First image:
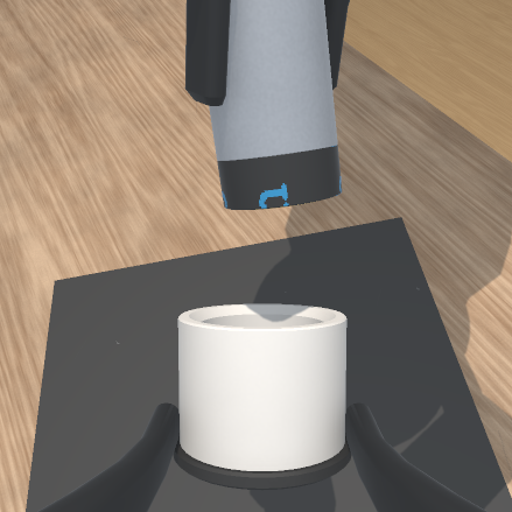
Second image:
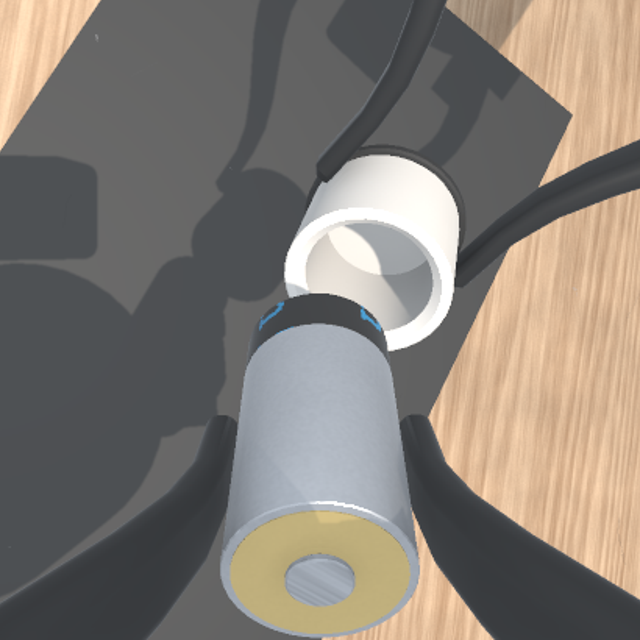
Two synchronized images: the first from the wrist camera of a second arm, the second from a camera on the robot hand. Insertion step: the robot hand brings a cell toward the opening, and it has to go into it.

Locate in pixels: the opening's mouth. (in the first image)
[262, 314]
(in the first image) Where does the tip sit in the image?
[282, 199]
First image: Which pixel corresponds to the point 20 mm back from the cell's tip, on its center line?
[271, 105]
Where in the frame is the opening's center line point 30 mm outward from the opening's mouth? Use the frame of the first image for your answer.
[262, 174]
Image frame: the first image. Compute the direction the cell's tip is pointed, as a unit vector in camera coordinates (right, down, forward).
[0.13, 0.96, 0.25]
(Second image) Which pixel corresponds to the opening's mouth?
[366, 284]
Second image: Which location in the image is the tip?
[317, 351]
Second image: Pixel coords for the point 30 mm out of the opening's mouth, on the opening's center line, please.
[341, 374]
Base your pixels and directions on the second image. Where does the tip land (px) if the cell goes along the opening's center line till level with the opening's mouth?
[341, 280]
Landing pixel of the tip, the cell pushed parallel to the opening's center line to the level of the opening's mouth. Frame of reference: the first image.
[282, 312]
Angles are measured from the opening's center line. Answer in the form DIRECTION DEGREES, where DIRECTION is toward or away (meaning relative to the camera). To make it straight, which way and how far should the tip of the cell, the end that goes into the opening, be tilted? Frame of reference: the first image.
toward 10
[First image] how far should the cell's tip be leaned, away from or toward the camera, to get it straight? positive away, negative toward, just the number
-10°
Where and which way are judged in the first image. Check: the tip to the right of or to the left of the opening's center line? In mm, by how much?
Right, 4 mm
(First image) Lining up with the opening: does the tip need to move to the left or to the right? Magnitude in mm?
Left, 4 mm
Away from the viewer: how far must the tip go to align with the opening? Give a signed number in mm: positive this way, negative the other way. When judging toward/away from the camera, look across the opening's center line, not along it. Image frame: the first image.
-3
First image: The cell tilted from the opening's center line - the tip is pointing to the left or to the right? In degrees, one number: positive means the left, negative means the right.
-7
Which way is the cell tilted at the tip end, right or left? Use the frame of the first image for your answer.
Right
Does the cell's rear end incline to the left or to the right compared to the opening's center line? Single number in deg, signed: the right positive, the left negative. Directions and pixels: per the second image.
11
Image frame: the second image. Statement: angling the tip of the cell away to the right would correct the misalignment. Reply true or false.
true
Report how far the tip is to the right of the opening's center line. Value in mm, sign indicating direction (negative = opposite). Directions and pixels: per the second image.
-5
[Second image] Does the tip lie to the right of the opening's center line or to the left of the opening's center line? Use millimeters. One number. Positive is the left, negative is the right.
5
